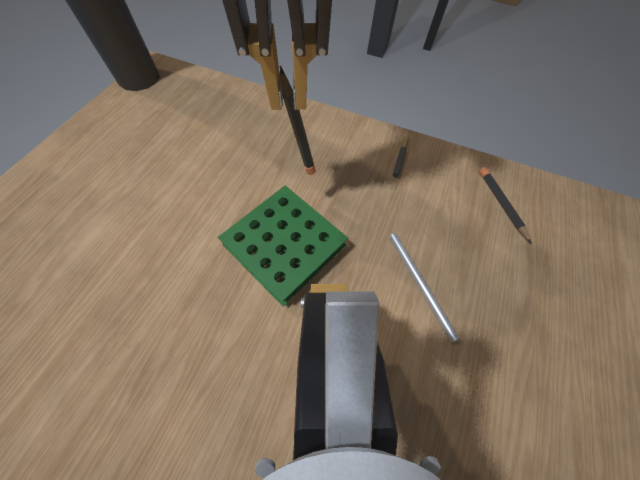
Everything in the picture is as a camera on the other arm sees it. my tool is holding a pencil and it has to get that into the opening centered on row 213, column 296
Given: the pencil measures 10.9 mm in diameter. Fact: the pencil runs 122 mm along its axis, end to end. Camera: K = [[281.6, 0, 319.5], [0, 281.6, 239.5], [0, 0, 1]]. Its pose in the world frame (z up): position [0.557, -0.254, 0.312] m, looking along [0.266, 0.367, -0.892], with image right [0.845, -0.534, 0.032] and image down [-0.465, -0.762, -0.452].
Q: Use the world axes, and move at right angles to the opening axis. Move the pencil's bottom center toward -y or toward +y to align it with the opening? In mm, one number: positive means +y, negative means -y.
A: -23
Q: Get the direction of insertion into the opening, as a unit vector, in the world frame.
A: [0.00, 0.00, -1.00]
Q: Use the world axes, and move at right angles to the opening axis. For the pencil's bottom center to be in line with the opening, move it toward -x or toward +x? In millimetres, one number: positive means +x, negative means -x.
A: -34
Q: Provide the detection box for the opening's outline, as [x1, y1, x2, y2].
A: [291, 208, 301, 217]
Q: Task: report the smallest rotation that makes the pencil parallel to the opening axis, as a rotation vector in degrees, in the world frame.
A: [6, 10, 0]
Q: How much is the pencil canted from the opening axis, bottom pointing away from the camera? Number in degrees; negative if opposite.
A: -1
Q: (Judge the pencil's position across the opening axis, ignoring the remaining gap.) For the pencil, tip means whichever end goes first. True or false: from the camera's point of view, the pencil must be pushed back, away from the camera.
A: False
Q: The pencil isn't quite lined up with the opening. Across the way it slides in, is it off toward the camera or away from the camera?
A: away
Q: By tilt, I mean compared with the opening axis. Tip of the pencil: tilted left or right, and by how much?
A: Right by 11°
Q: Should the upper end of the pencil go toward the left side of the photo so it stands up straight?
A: No
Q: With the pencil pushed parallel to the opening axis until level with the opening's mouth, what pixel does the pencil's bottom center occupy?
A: (311, 187)
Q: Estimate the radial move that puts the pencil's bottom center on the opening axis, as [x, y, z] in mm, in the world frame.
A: [-34.2, -22.7, 0.0]
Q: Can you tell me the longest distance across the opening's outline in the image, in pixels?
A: 11
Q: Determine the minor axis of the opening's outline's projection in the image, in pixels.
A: 9
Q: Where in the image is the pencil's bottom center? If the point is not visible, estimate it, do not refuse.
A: (311, 171)
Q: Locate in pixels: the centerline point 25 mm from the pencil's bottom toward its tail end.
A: (306, 156)
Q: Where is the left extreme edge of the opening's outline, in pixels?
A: (291, 213)
